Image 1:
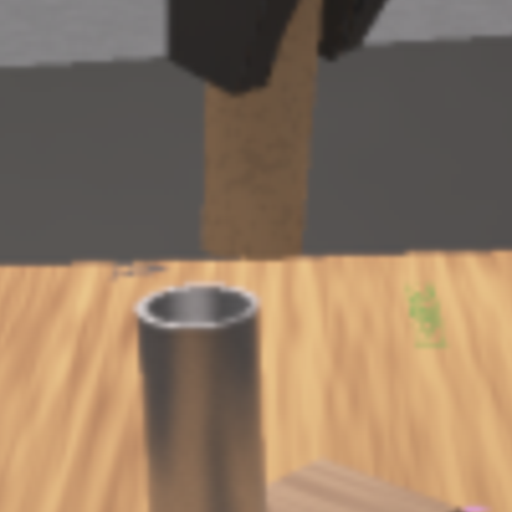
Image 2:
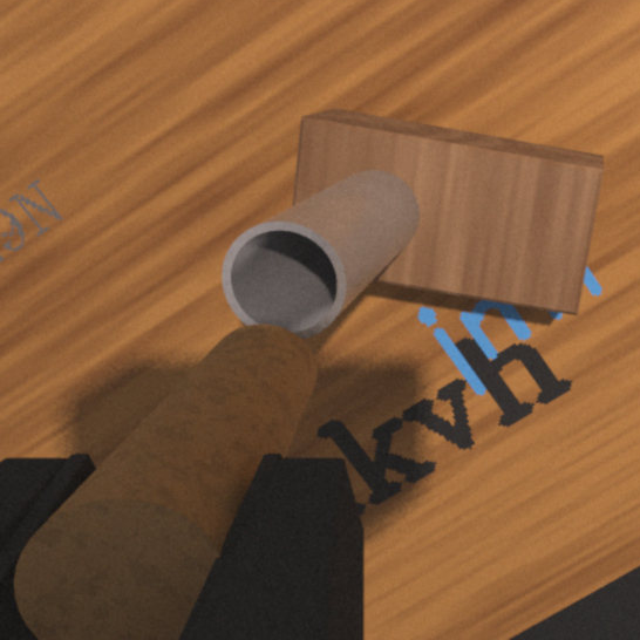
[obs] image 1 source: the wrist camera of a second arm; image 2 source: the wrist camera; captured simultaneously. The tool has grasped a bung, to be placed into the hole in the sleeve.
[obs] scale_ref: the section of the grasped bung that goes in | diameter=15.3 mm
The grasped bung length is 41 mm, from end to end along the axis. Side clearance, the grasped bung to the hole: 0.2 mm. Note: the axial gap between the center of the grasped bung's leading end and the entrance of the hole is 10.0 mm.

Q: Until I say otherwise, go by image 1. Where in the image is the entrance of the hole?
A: (197, 305)
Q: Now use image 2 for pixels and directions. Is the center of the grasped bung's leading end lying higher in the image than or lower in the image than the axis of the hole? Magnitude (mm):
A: 9.8 mm lower
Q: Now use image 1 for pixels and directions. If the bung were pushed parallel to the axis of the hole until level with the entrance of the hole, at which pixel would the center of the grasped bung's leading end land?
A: (254, 315)
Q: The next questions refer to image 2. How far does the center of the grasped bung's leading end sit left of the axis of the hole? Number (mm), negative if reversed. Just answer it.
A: -0.4
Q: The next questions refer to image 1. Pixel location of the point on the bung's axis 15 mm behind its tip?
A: (257, 147)
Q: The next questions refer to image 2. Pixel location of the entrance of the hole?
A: (284, 281)
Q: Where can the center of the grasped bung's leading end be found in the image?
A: (262, 372)
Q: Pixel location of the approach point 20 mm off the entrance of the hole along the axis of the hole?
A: (215, 333)
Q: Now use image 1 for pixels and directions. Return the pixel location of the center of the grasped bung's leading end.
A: (251, 250)
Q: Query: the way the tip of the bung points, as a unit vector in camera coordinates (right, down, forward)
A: [-0.05, 0.98, 0.18]
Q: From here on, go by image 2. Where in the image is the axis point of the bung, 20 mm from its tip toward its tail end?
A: (211, 450)
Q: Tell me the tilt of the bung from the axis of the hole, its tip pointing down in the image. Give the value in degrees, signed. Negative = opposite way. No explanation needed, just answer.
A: 0
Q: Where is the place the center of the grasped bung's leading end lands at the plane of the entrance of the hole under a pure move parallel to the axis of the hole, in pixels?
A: (292, 344)
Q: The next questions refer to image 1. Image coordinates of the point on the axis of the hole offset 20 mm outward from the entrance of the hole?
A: (191, 176)
